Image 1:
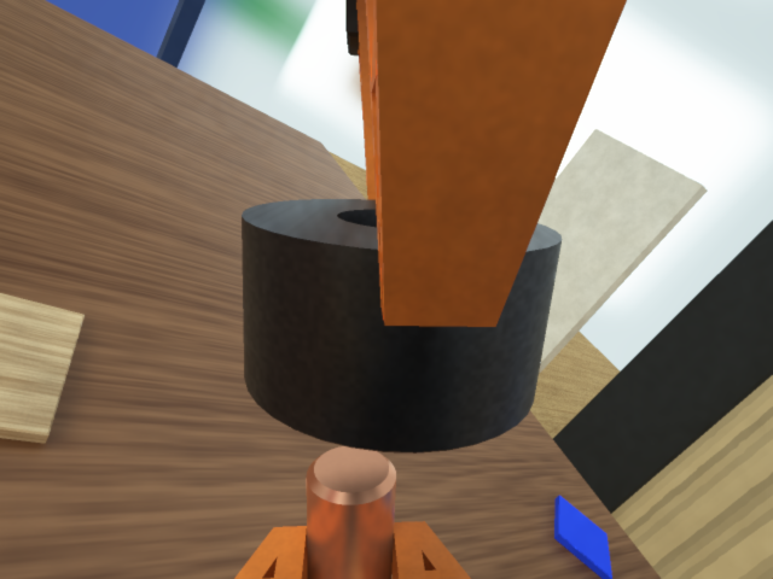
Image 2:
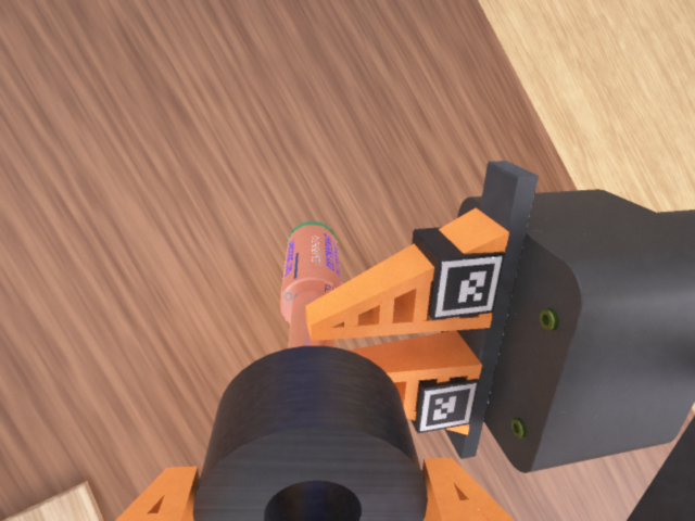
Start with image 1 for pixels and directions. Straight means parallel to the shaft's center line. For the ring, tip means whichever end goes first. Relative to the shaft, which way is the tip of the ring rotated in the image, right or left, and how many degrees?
Left, 2 degrees
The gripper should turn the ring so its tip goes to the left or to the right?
So the tip goes to the right.
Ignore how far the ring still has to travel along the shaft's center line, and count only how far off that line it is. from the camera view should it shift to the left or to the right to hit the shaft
to the left
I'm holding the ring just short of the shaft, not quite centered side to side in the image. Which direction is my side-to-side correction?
Leftward.
